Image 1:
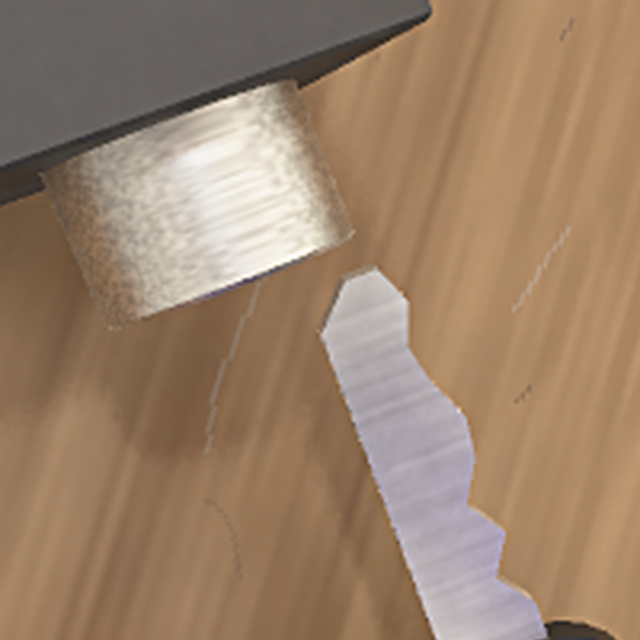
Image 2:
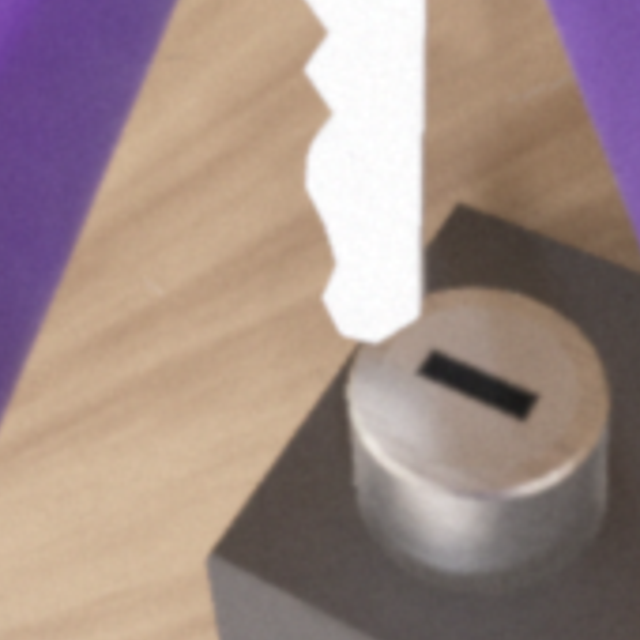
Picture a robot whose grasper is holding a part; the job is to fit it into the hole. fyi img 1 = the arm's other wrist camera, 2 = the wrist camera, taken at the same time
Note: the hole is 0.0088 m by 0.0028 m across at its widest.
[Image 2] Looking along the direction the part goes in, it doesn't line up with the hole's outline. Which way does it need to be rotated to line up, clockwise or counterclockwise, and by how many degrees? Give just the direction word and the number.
clockwise 15

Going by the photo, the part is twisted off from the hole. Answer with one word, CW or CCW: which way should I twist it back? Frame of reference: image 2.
CW

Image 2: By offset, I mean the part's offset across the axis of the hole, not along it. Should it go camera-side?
Yes.

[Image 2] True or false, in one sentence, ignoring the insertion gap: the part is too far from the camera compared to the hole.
True, it is too far from the camera.

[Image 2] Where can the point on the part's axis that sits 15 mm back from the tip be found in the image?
(363, 159)

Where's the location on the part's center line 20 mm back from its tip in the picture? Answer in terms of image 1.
(447, 516)

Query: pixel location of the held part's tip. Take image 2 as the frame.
(362, 326)

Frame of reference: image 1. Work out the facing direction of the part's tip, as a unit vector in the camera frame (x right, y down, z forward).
[-0.30, -0.87, -0.38]

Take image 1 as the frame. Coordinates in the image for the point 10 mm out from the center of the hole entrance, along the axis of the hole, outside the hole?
(286, 415)

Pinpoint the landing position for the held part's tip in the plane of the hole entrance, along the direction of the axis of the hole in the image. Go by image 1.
(345, 238)

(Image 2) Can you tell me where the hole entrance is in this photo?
(477, 384)

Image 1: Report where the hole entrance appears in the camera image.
(232, 283)

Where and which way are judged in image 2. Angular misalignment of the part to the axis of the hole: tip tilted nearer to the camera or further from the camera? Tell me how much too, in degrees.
9 deg nearer

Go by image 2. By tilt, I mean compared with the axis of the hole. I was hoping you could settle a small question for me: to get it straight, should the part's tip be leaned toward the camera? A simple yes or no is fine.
No

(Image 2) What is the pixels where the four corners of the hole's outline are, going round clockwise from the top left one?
(431, 347), (541, 395), (524, 424), (413, 374)

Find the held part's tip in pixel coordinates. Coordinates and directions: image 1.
(359, 272)

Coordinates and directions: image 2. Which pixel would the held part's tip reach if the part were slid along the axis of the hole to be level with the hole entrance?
(364, 349)

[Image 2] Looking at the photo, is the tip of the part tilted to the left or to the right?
To the left.

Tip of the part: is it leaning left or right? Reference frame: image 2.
Left.

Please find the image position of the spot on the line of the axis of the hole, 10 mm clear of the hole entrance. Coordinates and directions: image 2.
(474, 291)

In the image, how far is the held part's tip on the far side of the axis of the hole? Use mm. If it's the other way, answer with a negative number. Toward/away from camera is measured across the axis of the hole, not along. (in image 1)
1

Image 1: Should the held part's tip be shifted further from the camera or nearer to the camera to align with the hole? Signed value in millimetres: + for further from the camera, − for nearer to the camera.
-1
